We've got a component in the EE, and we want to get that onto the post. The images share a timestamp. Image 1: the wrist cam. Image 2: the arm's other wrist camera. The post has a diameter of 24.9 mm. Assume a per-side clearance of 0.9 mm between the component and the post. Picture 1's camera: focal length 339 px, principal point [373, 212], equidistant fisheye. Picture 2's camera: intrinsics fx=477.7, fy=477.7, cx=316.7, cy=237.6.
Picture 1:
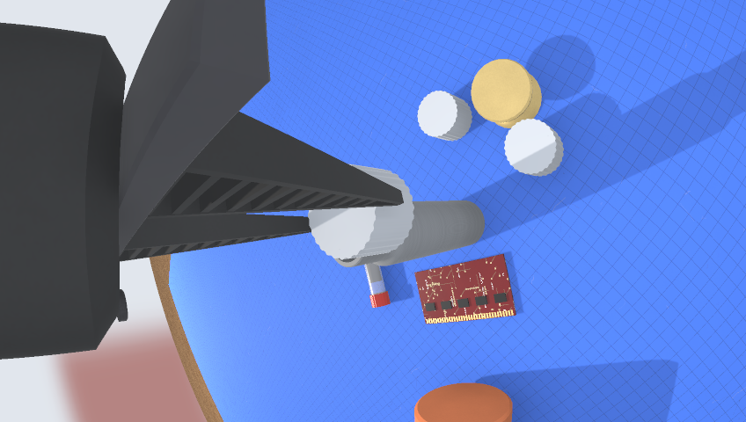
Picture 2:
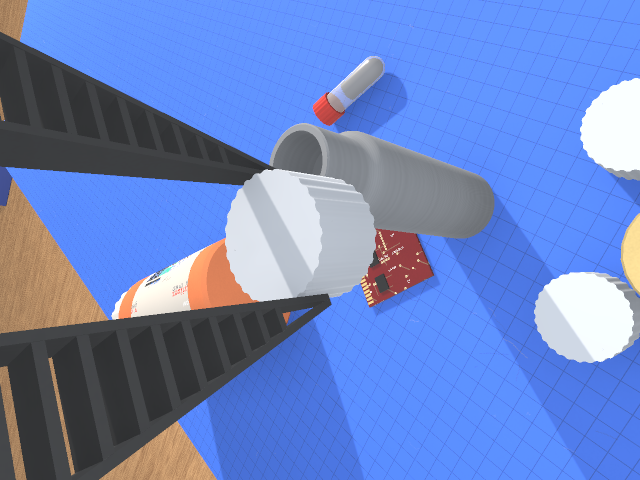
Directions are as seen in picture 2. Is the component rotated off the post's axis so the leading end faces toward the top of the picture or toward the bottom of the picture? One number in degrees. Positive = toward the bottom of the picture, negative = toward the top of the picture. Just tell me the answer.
-3
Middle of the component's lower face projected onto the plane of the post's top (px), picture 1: [387, 211]
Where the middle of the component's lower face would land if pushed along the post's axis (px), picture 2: [337, 238]
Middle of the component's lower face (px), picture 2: [325, 237]
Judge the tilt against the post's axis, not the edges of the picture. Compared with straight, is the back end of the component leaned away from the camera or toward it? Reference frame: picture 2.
Toward the camera
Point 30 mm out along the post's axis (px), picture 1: [284, 245]
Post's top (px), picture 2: [296, 165]
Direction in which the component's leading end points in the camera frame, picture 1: [0.64, 0.00, 0.77]
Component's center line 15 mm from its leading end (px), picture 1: [350, 211]
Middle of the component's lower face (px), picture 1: [378, 211]
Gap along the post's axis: 4.7 mm
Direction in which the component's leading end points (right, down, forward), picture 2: [0.64, 0.00, 0.77]
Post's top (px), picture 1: [344, 238]
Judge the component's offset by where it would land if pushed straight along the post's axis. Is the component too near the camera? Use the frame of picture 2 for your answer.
Yes
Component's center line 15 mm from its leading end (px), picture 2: [285, 237]
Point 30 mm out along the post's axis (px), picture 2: [209, 144]
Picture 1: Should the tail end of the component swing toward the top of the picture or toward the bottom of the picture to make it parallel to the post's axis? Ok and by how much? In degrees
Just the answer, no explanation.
2° down
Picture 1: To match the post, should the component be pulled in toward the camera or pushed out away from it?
Pushed out
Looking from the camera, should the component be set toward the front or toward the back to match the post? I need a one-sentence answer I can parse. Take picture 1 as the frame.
It should be set toward the back.
